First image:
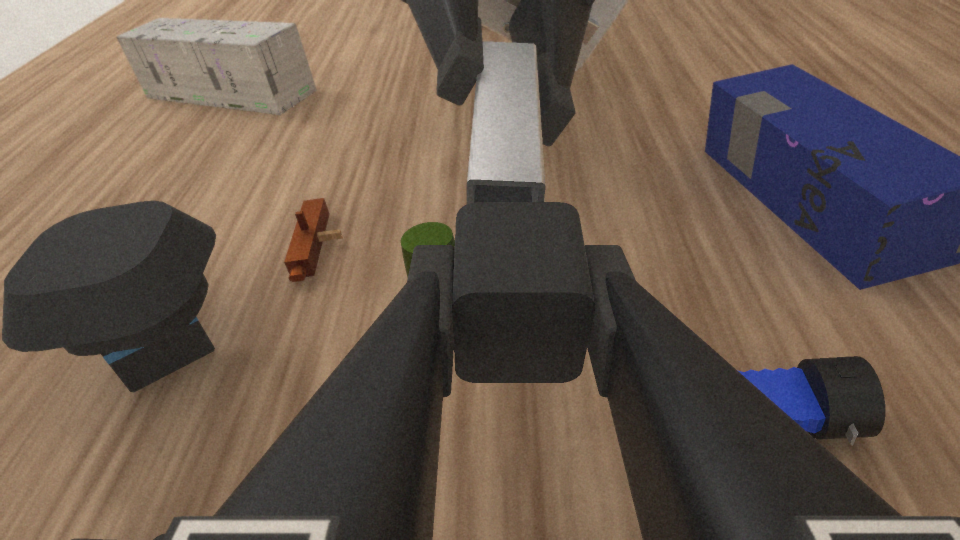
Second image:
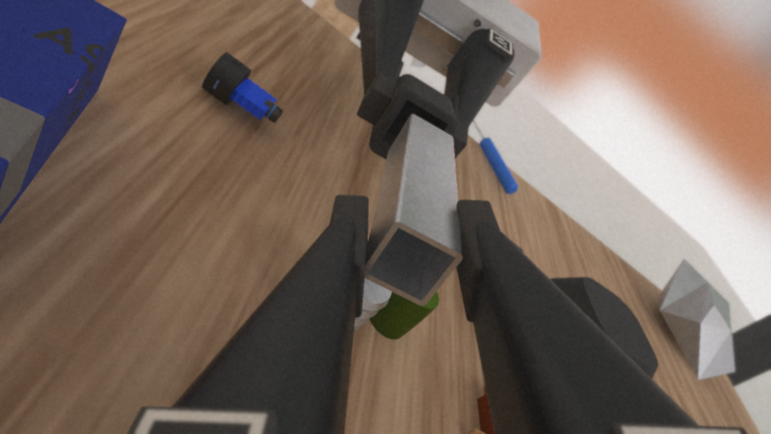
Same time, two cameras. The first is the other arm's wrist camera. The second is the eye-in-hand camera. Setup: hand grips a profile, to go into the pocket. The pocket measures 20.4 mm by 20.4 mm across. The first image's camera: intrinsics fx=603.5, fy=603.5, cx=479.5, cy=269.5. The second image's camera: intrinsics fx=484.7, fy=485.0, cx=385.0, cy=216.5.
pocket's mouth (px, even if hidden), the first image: (515, 243)
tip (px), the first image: (504, 212)
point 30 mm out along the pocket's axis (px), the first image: (511, 171)
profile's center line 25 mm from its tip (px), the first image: (505, 159)
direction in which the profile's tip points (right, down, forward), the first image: [-0.04, 0.69, -0.72]
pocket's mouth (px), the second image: (415, 131)
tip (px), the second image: (420, 145)
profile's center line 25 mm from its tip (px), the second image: (418, 171)
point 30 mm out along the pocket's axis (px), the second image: (415, 159)
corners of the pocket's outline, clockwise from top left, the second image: (407, 99), (448, 124), (422, 162), (382, 139)
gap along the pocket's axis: 12 mm
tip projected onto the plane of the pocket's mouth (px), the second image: (419, 135)
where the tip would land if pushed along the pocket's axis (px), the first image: (505, 244)

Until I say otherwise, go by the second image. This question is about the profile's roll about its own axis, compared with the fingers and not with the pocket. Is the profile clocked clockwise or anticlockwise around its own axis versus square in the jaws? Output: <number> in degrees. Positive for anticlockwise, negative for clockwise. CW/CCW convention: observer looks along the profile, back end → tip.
-27

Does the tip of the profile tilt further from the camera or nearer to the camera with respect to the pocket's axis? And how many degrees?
0°

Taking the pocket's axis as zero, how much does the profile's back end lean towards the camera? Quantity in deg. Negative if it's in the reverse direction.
0

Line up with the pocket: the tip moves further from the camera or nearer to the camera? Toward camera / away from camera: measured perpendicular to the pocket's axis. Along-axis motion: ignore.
nearer

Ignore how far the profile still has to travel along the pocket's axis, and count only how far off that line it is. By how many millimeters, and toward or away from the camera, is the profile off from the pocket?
2 mm away from the camera.

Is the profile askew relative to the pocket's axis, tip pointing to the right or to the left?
right

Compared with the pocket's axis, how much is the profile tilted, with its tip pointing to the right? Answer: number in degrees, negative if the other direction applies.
3

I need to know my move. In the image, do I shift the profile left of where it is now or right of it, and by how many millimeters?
Left of it, 2 mm

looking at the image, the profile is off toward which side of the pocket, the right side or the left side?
the right side

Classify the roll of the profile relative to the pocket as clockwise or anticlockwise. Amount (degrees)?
2° anticlockwise

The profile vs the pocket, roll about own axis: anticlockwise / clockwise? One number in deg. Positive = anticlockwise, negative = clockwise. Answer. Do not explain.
2
